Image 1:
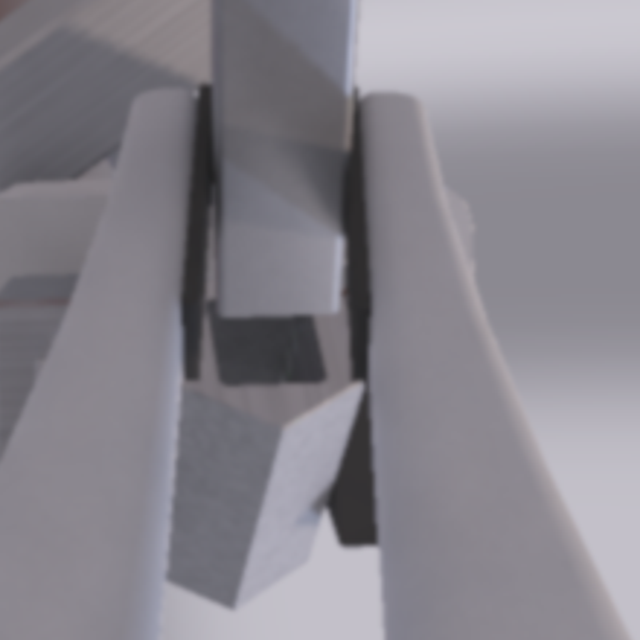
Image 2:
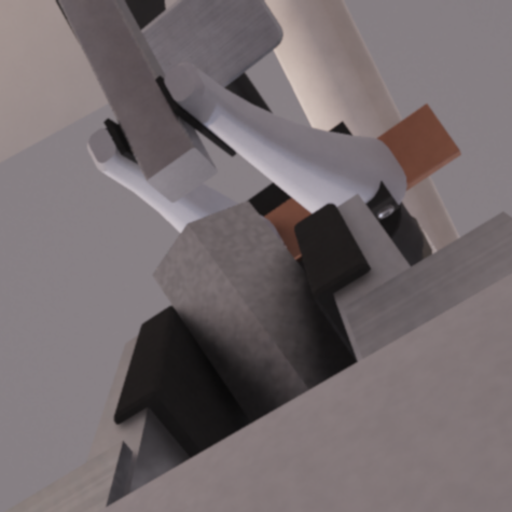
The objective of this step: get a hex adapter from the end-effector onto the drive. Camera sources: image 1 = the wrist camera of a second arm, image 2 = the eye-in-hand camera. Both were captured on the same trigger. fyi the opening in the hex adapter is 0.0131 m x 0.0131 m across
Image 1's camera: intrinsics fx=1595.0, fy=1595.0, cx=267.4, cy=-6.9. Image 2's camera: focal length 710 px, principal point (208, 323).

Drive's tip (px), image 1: (275, 267)
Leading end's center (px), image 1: (265, 339)
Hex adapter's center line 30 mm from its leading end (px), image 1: (229, 484)
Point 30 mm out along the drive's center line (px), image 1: (271, 437)
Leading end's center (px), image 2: (210, 250)
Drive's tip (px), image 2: (183, 176)
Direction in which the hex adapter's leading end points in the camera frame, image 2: [-0.51, -0.74, 0.43]
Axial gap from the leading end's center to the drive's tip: 24.5 mm
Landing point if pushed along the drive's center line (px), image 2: (162, 156)
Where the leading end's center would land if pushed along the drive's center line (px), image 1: (268, 198)

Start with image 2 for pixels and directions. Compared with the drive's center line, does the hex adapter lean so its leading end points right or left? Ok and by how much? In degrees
Left, 8.1°

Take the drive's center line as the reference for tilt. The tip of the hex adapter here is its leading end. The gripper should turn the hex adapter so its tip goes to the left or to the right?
So the tip goes to the right.

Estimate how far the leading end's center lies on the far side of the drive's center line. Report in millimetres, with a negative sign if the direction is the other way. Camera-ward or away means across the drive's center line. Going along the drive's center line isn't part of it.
-9.8

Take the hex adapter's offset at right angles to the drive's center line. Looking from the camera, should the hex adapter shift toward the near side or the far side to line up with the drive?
Far side

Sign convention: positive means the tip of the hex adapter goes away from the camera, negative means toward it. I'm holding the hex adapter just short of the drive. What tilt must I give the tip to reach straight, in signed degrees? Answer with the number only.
-1.8

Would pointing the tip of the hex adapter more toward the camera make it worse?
No

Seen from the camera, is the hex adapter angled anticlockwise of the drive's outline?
No

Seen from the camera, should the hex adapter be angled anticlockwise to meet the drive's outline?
Yes
